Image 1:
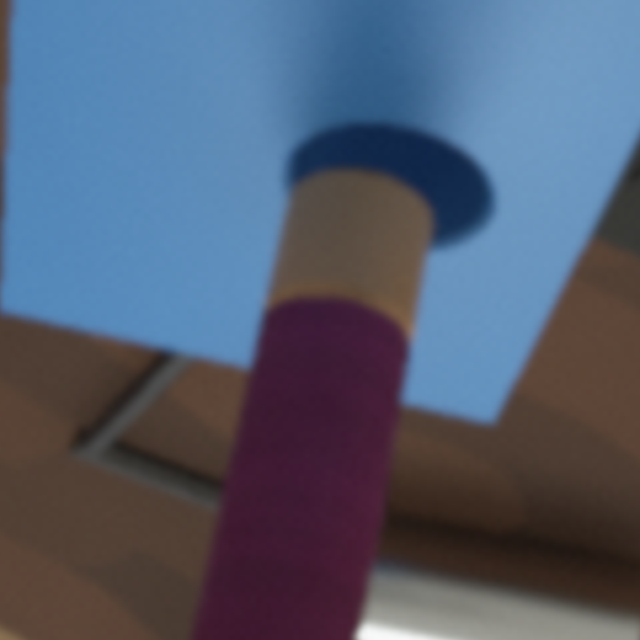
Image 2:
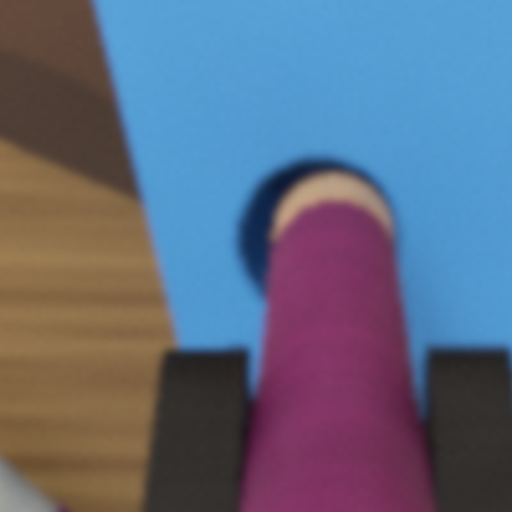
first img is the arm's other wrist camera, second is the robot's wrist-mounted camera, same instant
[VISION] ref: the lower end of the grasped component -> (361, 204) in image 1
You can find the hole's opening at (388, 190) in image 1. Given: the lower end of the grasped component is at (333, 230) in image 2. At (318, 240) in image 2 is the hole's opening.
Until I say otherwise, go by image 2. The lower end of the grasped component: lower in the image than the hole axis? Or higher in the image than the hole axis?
Higher

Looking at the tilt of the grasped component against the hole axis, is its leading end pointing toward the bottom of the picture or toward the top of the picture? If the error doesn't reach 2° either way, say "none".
none

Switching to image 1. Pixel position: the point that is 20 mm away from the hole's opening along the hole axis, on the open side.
(340, 441)

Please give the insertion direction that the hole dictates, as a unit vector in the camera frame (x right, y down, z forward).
[0.19, -0.86, 0.47]

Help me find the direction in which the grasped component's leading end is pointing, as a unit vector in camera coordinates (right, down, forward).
[0.19, -0.86, 0.47]

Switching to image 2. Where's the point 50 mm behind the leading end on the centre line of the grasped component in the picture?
(336, 408)

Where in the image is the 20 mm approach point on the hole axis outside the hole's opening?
(316, 297)

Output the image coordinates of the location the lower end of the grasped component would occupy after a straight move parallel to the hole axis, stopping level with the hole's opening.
(333, 228)

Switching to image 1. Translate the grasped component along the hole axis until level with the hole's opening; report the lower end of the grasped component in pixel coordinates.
(364, 191)
